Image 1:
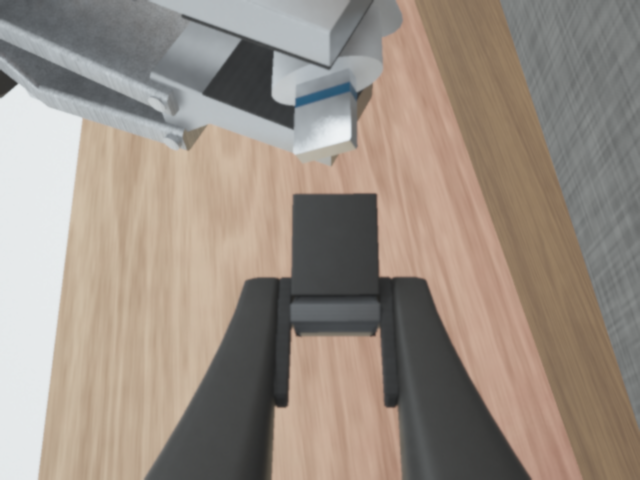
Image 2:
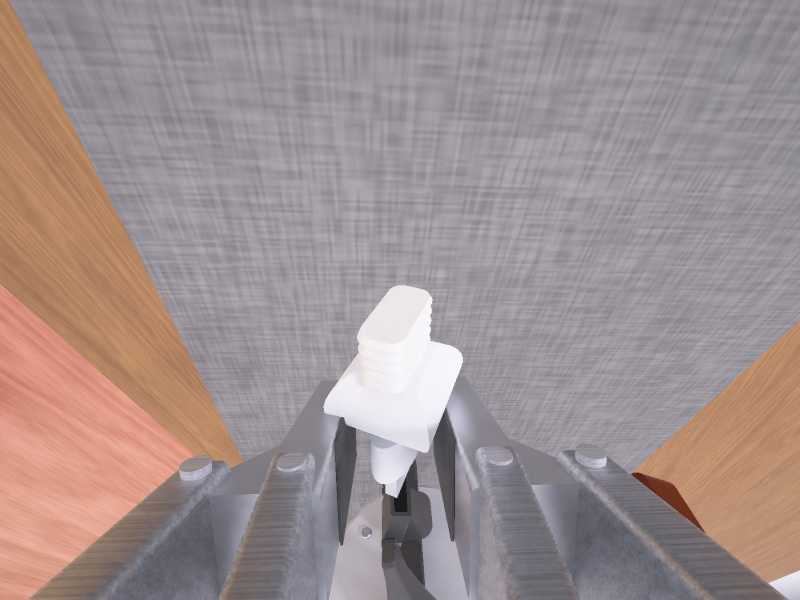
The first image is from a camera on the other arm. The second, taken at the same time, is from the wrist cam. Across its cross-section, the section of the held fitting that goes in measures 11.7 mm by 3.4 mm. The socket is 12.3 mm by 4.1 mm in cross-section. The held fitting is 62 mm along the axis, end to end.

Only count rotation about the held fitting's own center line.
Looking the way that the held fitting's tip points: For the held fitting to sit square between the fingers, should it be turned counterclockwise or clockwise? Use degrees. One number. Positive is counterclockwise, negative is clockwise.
24.0

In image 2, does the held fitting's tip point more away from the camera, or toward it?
away

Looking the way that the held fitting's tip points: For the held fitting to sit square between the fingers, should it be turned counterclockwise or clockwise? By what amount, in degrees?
counterclockwise, 24.0 degrees
